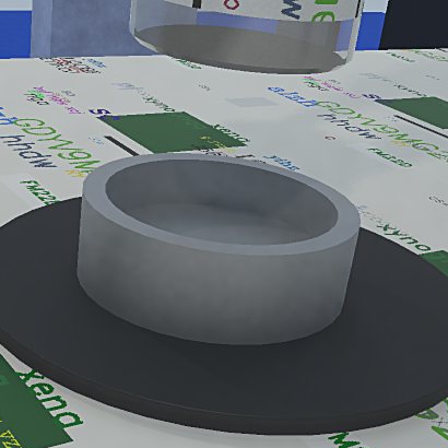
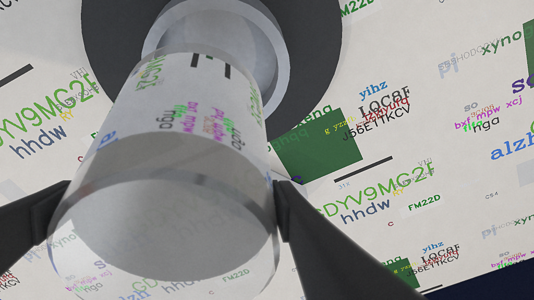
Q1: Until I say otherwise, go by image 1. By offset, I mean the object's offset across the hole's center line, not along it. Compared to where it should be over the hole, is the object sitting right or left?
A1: left
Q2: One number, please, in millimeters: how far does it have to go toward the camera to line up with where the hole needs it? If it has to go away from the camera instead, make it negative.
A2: +9 mm
